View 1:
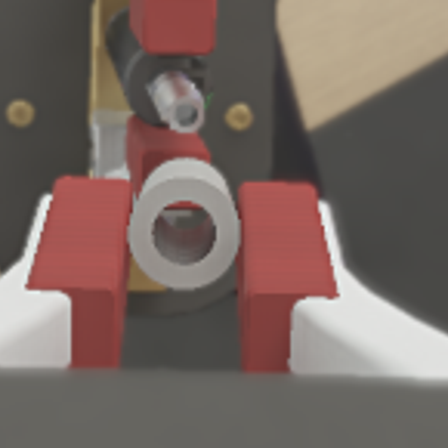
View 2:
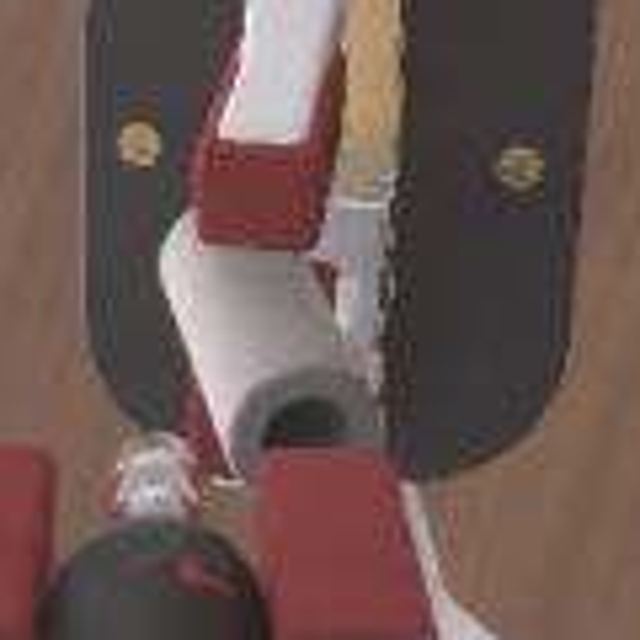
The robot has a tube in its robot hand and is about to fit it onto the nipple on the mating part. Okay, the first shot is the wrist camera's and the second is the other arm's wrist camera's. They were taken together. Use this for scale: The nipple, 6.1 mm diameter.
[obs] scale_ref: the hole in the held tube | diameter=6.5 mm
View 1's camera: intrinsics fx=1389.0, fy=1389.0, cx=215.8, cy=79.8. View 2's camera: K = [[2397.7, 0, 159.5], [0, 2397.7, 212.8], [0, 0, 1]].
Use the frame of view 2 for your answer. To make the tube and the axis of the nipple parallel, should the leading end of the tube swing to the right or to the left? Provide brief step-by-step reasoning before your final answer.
Leading end at [307, 439]
30 mm back along its center line: [235, 276]
If it were straight, that would be at [286, 313]
The difference has a component of 47.9 px to the left
At about 12.35 px/mm, that's 47.9 / 12.35 = 3.9 mm
Its tail end leans asin(3.9 / 30) = 7° that way, so its leading end points to the right
Answer: Left
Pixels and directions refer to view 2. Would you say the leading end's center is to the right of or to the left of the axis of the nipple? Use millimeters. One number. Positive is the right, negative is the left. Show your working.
Leading end at [307, 439], nipple at [156, 463]
Gap along the axis ≈ 4.5 mm
Pushed straight on, it lands at [311, 462]
Its miss has a component of 154.4 px to the right
Scale that way ≈ 14.86 px/mm
Offset = 154.4 / 14.86 = 10.4 mm
Answer: +10.4
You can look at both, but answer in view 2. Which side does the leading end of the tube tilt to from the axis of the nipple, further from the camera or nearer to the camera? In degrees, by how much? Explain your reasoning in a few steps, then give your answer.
Leading end at [307, 439]
30 mm back along its center line: [235, 276]
If it were straight, that would be at [286, 313]
The difference has a component of 43.1 px nearer to the camera
At about 11.84 px/mm, that's 43.1 / 11.84 = 3.6 mm
Its tail end leans asin(3.6 / 30) = 7° that way, so its leading end points further from the camera
Answer: Further, 7°
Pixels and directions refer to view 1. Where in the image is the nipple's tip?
[185, 114]
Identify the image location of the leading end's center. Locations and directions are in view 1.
[185, 203]
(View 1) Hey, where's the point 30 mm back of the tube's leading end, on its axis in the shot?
[184, 229]
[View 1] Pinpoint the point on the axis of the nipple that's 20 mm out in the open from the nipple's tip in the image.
[204, 144]
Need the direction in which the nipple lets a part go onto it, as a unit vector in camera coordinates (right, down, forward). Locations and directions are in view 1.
[-0.12, -0.14, 0.98]
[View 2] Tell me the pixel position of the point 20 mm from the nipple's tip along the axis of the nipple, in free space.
[157, 370]
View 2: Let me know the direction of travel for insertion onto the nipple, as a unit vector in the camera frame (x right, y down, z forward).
[0.00, 0.25, -0.97]
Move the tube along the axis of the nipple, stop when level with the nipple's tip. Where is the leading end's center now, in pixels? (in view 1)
[181, 195]
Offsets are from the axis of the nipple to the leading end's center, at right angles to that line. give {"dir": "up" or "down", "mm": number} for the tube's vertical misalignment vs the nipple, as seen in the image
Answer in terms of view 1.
{"dir": "down", "mm": 10.4}
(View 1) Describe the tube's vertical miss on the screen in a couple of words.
Too far down
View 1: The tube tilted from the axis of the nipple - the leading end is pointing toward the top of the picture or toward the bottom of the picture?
Down
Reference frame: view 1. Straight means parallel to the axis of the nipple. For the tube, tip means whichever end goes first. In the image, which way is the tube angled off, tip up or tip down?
Tip down
